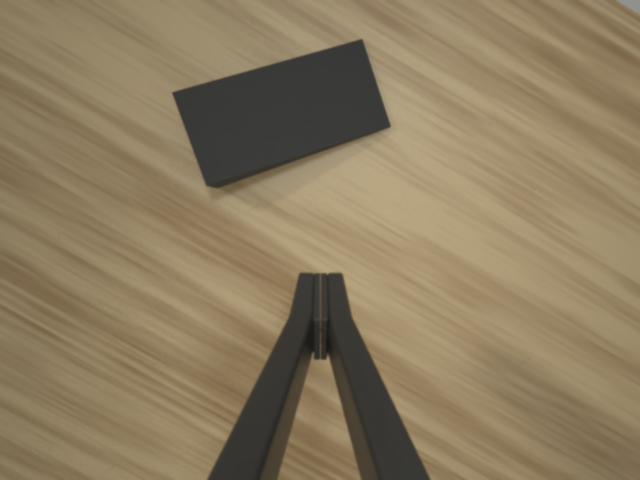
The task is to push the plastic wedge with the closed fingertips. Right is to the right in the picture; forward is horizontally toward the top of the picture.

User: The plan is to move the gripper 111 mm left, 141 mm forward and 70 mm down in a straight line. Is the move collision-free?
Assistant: No.
